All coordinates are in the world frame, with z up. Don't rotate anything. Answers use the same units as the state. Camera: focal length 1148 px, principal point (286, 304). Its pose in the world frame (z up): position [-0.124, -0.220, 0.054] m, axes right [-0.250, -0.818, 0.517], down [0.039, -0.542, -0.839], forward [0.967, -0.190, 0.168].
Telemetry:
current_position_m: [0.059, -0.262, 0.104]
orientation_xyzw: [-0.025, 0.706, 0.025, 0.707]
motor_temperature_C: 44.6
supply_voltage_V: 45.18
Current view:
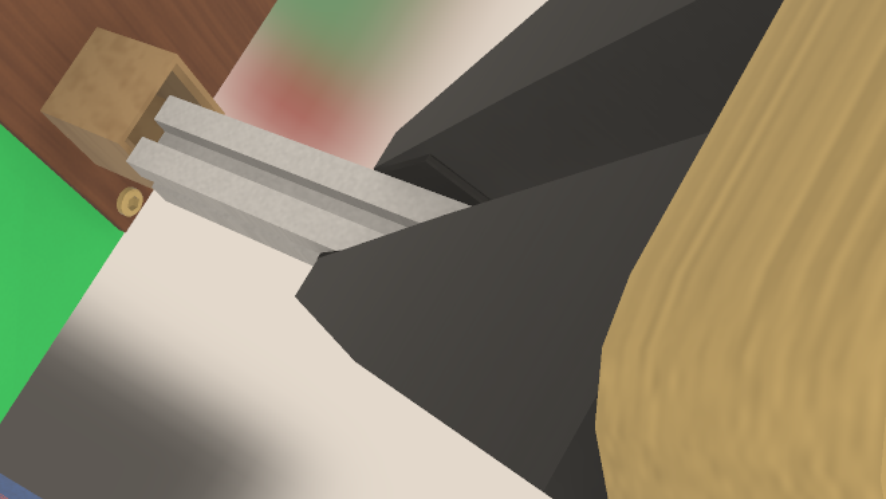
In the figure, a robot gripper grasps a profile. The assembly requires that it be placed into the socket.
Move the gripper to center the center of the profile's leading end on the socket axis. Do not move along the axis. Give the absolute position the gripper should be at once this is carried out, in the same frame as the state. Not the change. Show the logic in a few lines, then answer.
Now at [0.059, -0.262, 0.104]
Move by [0.000, 0.000, 0.004]
x: 0.059 + 0.000 = 0.059
y: -0.262 + 0.000 = -0.262
z: 0.104 + 0.004 = 0.108
Answer: [0.059, -0.262, 0.108]
